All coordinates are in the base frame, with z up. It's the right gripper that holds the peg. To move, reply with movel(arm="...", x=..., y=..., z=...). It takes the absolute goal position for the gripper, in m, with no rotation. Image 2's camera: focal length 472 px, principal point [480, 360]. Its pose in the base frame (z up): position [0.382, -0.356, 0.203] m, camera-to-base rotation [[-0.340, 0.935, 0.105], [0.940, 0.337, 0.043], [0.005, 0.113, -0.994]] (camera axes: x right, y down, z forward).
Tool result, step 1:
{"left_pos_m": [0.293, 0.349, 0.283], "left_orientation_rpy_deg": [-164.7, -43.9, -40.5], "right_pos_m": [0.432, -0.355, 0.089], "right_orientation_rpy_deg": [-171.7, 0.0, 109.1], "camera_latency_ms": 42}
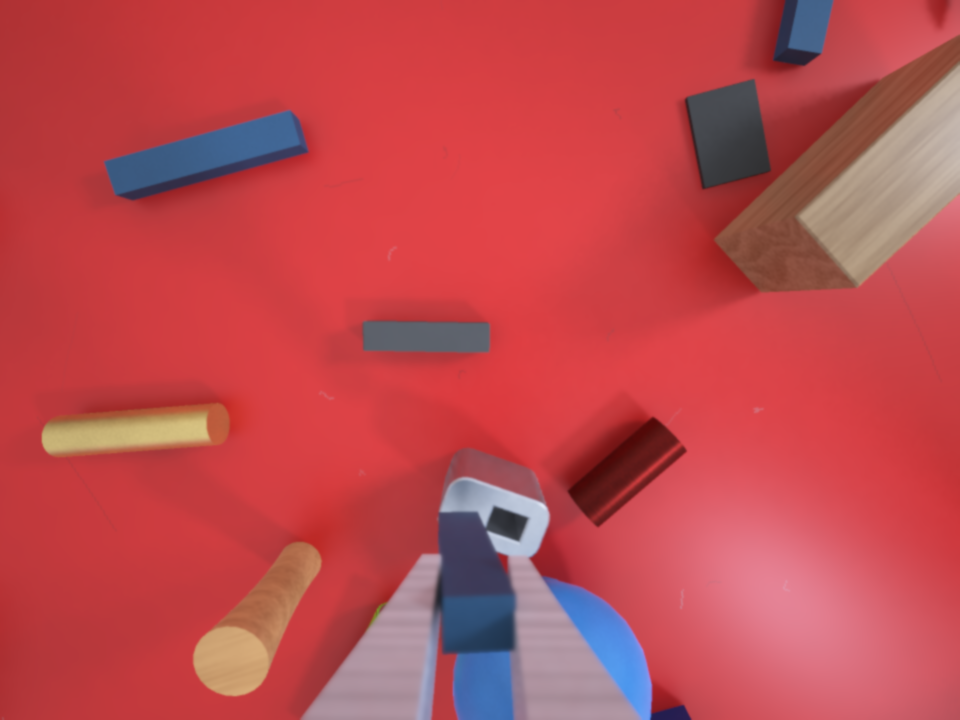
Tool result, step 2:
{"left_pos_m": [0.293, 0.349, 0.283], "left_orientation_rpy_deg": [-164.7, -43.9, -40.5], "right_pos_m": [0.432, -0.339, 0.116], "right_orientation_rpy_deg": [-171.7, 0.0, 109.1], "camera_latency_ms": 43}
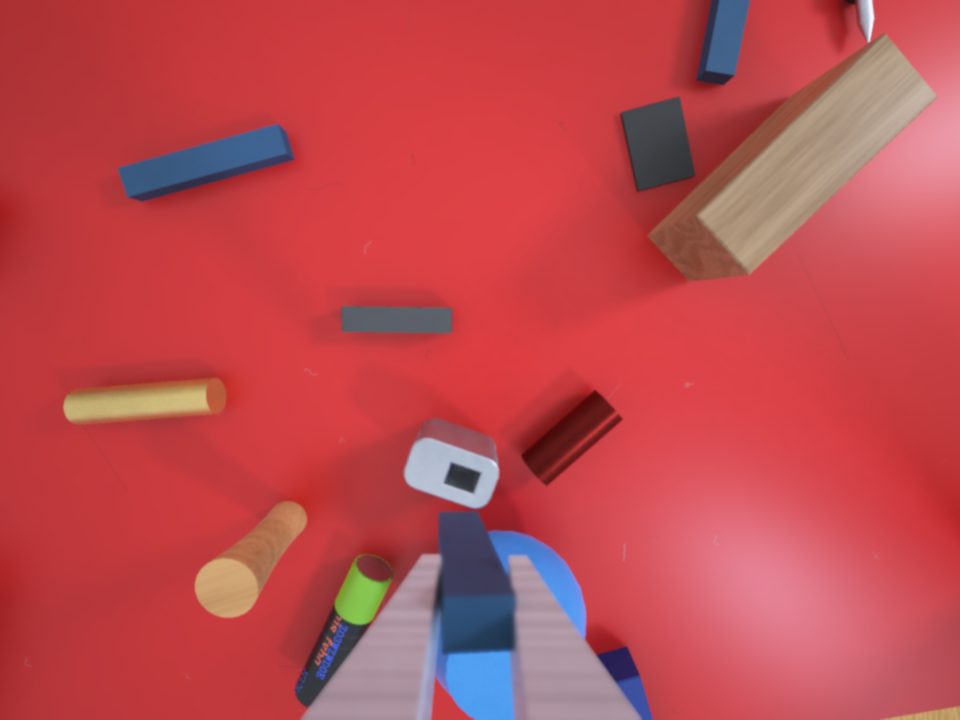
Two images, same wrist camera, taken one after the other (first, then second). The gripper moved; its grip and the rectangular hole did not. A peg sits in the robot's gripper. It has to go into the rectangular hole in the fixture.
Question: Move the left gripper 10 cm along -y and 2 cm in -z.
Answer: movel(arm="left", x=0.293, y=0.249, z=0.263)
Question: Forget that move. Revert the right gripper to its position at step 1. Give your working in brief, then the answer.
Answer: Now at [0.432, -0.339, 0.116]
Move by [0.000, -0.016, -0.027]
x: 0.432 + 0.000 = 0.432
y: -0.339 - 0.016 = -0.355
z: 0.116 - 0.027 = 0.089
Answer: movel(arm="right", x=0.432, y=-0.355, z=0.089)
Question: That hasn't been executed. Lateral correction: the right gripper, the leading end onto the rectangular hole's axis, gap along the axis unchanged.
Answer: movel(arm="right", x=0.432, y=-0.339, z=0.116)
